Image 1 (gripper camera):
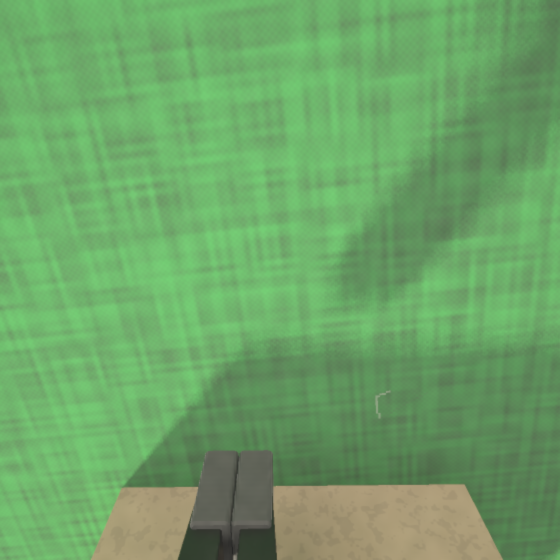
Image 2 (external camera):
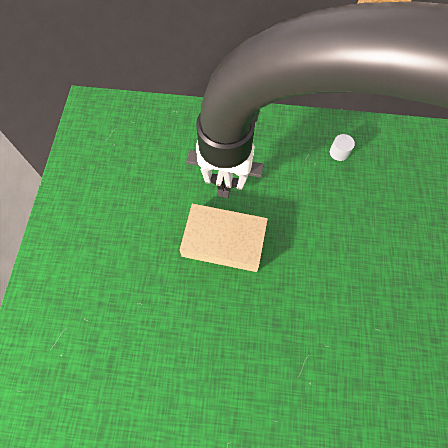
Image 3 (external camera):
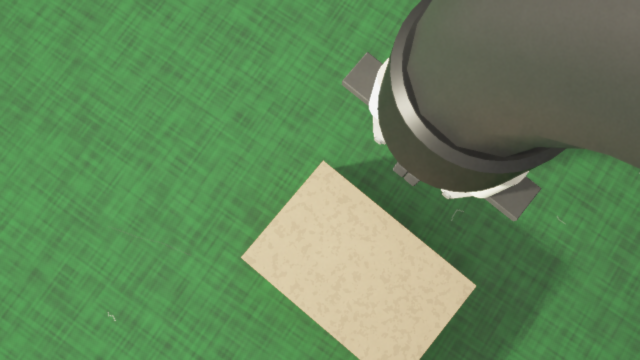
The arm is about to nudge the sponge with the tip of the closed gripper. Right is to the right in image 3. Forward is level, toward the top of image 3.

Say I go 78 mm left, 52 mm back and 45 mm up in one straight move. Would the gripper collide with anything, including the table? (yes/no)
no
